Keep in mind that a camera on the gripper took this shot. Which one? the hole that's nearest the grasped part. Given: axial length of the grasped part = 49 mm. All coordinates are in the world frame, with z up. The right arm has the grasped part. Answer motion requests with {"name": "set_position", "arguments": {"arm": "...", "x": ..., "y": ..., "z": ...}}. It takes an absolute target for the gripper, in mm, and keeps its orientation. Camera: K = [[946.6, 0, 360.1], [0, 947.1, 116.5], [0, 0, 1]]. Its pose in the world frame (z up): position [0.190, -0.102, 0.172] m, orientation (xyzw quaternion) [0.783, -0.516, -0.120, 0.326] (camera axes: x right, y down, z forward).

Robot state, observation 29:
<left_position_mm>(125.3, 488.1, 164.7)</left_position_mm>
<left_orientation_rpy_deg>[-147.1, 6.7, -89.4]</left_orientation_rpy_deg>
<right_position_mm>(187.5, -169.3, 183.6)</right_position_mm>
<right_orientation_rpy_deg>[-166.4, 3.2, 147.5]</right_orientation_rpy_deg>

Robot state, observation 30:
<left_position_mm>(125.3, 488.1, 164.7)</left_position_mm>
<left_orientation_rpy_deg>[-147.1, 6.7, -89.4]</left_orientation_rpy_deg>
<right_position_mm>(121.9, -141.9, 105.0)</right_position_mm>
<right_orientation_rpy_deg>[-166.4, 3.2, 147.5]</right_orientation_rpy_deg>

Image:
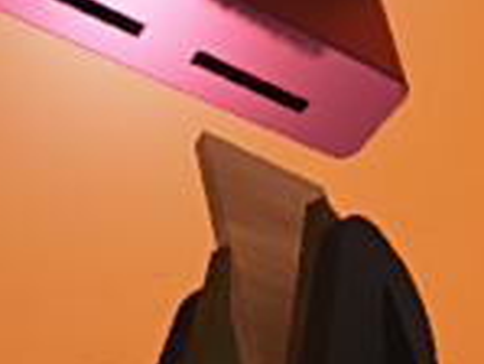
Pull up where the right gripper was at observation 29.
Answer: (187.5, -169.3, 183.6)
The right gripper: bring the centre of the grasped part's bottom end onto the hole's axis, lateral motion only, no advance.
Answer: {"name": "set_position", "arguments": {"arm": "right", "x": 121.9, "y": -141.8, "z": 105.0}}
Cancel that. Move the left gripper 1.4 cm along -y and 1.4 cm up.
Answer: {"name": "set_position", "arguments": {"arm": "left", "x": 125.3, "y": 474.1, "z": 178.7}}
